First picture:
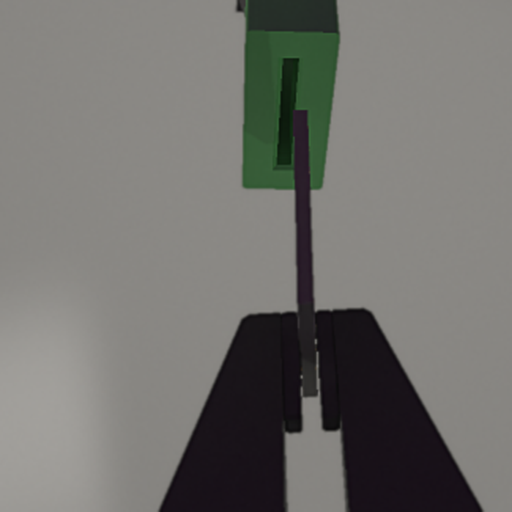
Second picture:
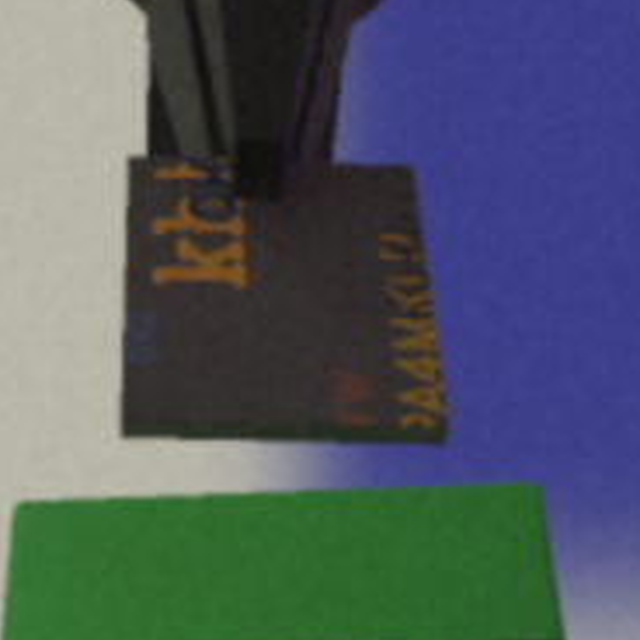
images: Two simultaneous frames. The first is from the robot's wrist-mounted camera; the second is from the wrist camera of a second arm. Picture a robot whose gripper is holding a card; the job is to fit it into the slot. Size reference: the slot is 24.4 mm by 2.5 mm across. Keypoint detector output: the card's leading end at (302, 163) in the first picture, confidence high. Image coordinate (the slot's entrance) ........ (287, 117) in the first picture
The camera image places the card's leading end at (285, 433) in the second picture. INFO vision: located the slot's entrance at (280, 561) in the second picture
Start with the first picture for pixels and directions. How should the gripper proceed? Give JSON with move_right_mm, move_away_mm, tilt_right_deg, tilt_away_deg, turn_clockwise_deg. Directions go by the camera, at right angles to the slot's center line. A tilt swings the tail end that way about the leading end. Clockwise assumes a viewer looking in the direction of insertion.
{"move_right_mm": -2.2, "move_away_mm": 0.5, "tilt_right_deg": 1, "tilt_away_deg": -1, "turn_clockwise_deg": 5}
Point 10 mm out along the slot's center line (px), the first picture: (288, 164)
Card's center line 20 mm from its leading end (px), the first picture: (305, 275)
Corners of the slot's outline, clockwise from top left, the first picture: (282, 60), (299, 61), (291, 167), (276, 167)
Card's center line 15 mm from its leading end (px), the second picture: (277, 299)
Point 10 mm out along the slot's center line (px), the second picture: (276, 459)
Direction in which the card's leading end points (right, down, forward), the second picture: [0.06, 0.69, -0.72]
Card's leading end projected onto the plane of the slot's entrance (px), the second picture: (289, 539)
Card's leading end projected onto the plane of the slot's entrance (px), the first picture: (300, 114)
